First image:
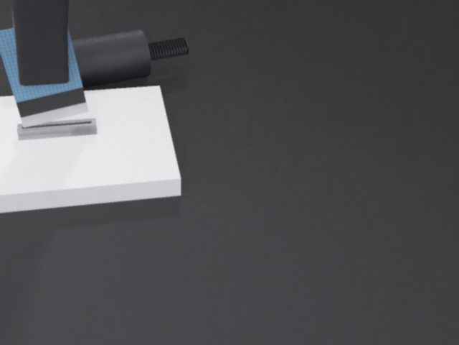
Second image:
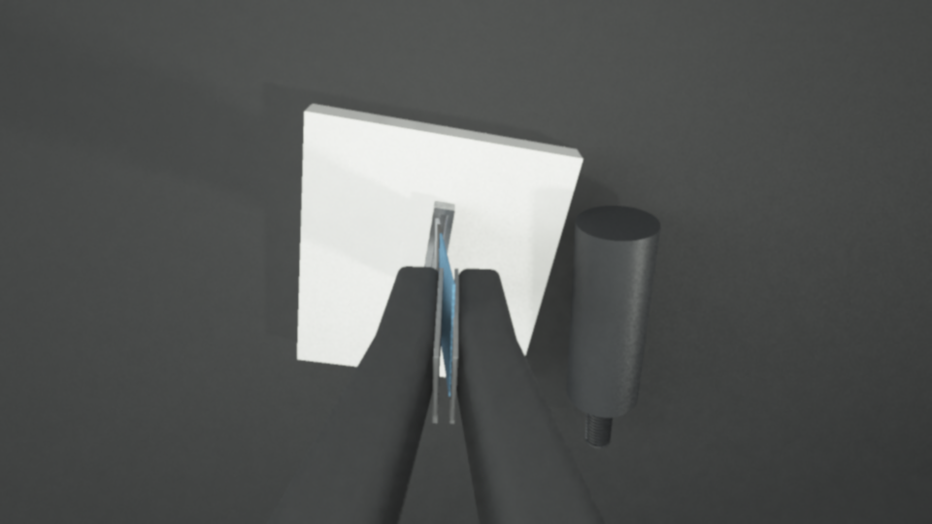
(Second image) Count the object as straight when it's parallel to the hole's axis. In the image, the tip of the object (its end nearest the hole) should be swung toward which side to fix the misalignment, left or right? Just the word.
right

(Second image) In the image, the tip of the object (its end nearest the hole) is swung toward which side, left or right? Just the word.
left

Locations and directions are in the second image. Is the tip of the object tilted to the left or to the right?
The tip is tilted to the left.

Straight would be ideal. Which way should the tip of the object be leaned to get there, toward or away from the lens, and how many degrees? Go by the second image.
Toward the lens, 7°

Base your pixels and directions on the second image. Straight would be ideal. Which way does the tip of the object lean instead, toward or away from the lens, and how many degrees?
Away from the lens, 7°

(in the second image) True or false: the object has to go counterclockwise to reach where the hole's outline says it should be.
False.

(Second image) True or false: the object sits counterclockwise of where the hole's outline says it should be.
True.
